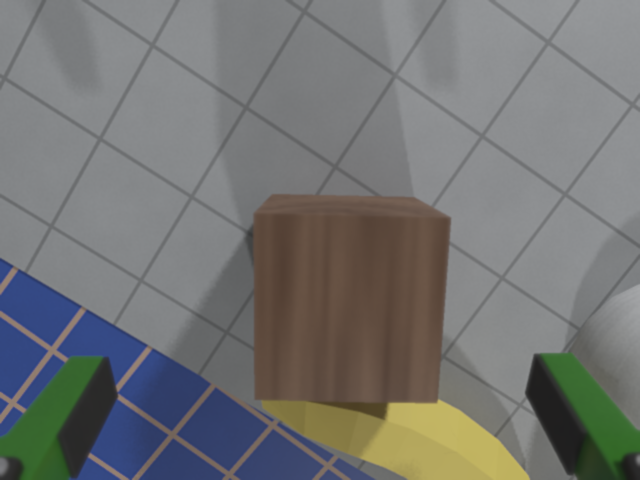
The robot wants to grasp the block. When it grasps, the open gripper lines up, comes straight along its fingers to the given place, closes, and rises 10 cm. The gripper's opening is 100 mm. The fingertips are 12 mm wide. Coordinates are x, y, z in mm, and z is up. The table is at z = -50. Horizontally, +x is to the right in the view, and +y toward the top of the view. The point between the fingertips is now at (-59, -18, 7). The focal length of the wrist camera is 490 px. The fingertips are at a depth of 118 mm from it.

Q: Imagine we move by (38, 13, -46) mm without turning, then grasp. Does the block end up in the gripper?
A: No.

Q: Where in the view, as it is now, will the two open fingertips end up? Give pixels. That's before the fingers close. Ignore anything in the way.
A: (284, 275) and (590, 273)

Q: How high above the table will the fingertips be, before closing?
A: 12 mm
